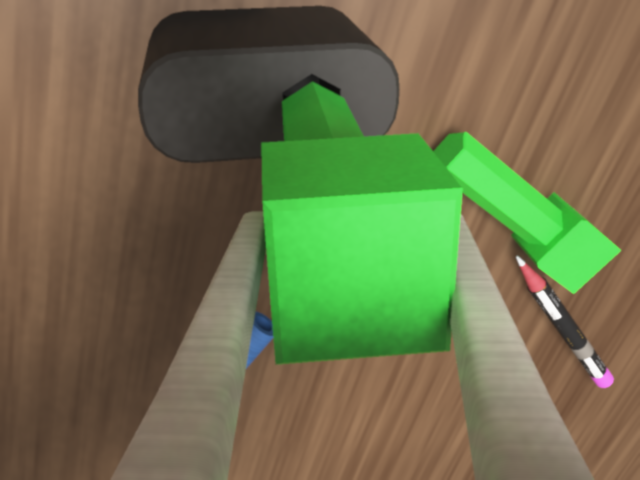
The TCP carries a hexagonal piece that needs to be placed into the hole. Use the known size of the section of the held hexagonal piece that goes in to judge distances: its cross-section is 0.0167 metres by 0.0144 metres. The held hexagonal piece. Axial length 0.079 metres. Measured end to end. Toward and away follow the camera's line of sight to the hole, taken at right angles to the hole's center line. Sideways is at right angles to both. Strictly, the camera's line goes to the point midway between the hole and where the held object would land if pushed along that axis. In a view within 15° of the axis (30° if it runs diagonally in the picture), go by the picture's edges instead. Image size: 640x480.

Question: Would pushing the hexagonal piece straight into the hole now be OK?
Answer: No. Swing the hexagonal piece's tail end 3° to the right and 7° further from the camera, pivoting on its tip. Move the hexagonal piece 0.7 mm to the right and 2.0 mm further from the camera. Then push it straight in.
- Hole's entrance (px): [311, 107]
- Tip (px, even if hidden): [313, 116]
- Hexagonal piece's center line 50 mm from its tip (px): [337, 197]
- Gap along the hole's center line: 11.0 mm
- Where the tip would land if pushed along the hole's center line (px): [305, 101]
